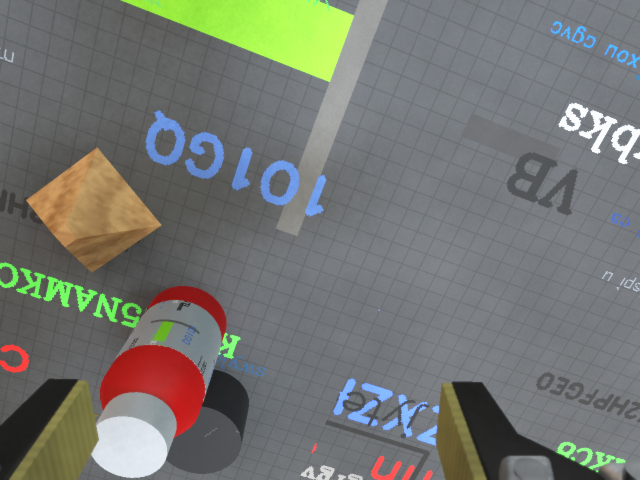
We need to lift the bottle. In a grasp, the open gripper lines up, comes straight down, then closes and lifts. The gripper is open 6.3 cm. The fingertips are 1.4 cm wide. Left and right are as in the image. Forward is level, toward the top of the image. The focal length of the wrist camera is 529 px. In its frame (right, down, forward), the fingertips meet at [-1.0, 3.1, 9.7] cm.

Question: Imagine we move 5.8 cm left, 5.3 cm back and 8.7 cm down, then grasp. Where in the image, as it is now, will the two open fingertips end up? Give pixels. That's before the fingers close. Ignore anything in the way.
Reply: [54, 370] and [223, 371]

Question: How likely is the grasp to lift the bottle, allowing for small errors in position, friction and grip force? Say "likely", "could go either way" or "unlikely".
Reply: unlikely

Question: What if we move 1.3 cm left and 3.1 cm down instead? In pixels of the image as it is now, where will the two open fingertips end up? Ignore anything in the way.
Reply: [91, 323] and [356, 325]

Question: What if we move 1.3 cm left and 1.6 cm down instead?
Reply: [65, 358] and [361, 360]
